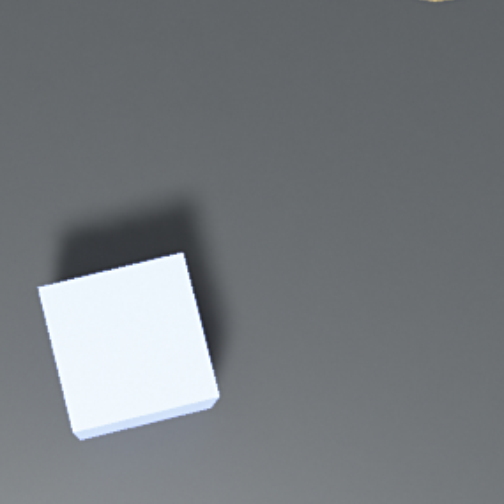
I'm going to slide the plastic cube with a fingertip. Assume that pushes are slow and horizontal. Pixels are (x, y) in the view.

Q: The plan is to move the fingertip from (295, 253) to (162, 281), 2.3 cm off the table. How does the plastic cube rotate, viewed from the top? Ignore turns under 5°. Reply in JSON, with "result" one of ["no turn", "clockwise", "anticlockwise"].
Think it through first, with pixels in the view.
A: In the view, it goes mostly left.
The center of mass is at (129, 351).
The push's line passes above the center of mass.
Pushing left, above the center of mass, turns it counterclockwise.
Answer: {"result": "anticlockwise"}
